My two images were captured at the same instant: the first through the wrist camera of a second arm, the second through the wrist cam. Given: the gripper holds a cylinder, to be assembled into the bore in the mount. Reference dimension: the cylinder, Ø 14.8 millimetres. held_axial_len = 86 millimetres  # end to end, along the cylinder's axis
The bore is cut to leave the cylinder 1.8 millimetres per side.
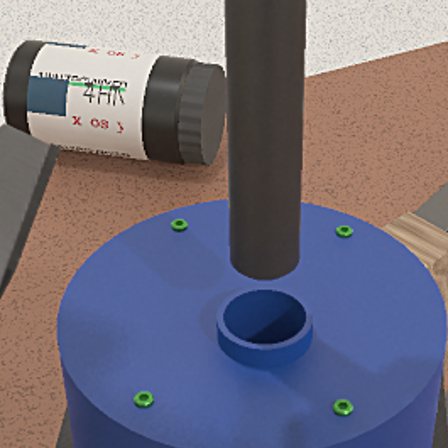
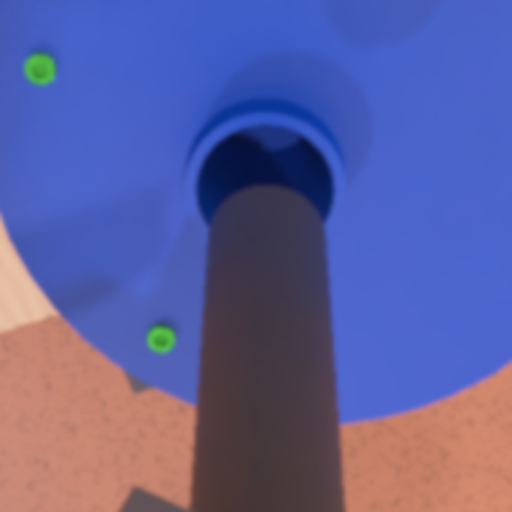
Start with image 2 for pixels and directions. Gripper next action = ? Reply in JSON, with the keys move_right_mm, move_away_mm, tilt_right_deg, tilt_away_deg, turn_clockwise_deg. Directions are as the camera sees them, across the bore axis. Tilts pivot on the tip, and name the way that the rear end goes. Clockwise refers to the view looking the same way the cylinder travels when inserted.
{"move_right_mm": -0.2, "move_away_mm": 0.2, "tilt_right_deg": 0, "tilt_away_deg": 0, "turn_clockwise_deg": 0}
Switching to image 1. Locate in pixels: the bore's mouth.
(264, 316)
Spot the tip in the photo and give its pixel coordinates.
(264, 263)
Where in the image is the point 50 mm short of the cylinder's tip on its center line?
(265, 52)
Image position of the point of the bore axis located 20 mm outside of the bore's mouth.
(265, 244)
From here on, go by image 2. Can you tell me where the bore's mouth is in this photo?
(265, 191)
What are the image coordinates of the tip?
(267, 236)
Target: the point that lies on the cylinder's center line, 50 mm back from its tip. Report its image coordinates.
(267, 442)
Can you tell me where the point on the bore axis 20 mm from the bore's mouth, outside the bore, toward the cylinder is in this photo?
(265, 255)
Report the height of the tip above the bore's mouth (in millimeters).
15 mm
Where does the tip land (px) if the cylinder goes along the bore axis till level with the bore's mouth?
(266, 190)
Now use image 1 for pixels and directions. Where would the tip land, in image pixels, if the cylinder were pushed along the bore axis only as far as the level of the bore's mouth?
(264, 315)
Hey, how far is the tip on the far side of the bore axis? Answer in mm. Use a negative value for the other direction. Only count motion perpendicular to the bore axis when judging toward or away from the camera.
0
